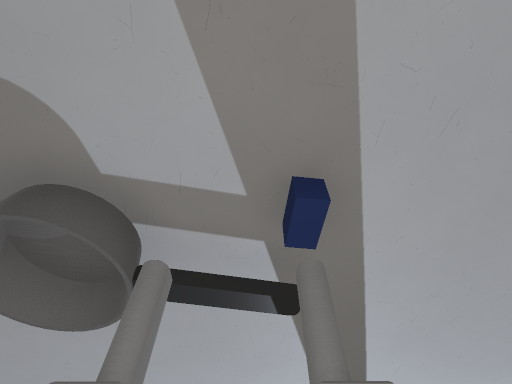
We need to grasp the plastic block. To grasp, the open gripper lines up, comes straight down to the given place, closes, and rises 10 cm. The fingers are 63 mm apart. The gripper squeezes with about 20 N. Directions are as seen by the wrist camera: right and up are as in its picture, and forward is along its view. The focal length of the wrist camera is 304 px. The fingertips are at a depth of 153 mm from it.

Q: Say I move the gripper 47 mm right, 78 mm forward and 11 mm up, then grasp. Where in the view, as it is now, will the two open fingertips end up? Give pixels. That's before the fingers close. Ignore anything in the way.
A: (262, 230) and (345, 230)

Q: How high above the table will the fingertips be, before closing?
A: 12 mm

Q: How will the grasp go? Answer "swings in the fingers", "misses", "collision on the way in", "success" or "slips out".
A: success
